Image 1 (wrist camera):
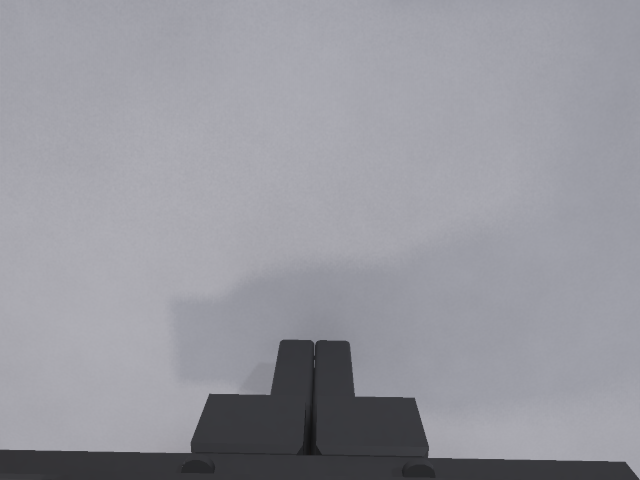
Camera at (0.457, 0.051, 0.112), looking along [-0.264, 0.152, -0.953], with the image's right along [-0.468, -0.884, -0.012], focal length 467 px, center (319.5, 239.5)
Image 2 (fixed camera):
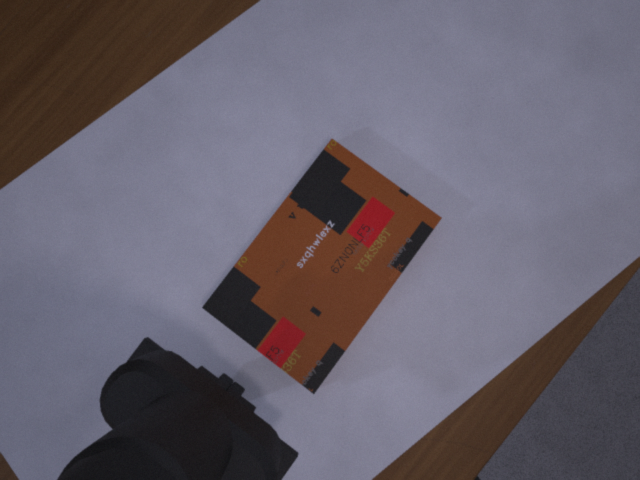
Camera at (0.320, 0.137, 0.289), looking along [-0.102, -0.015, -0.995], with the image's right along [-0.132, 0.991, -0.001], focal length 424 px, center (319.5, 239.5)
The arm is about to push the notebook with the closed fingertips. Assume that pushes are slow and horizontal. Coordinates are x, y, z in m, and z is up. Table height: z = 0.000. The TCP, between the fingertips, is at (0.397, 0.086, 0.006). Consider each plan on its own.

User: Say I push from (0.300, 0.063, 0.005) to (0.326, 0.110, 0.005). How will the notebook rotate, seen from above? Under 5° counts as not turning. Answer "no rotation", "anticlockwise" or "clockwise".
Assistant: anticlockwise

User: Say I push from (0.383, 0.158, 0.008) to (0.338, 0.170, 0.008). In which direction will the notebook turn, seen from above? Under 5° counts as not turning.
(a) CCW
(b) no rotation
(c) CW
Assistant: b

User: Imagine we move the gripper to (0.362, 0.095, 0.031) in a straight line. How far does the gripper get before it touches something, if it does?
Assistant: All the way

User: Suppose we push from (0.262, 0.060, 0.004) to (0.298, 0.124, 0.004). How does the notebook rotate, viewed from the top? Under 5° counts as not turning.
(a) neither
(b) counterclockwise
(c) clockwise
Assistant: a

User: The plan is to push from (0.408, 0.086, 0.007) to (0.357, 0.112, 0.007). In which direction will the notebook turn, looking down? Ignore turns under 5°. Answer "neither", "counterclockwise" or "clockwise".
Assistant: neither

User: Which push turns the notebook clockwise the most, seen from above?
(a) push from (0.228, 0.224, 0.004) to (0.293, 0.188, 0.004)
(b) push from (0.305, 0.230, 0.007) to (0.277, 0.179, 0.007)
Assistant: (a)

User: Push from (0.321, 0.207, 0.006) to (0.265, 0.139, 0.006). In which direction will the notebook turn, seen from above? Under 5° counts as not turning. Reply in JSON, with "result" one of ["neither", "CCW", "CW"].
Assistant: {"result": "CCW"}

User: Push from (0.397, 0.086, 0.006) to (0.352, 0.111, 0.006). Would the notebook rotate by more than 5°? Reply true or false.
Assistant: false

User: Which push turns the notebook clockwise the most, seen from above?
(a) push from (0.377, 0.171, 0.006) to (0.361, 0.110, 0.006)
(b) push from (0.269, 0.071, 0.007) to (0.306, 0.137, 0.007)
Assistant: (a)

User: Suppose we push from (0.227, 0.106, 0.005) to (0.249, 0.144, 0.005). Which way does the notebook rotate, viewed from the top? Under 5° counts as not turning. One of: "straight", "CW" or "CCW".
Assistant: CW

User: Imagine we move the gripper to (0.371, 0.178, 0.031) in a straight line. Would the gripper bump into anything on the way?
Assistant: No.

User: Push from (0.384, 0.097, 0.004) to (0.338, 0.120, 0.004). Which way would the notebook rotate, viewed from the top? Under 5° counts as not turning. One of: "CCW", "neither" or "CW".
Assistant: neither

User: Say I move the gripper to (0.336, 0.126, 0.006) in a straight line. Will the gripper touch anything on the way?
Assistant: Yes.

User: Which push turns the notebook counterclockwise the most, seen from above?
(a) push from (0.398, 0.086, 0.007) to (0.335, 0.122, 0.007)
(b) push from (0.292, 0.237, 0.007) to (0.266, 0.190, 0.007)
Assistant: (b)
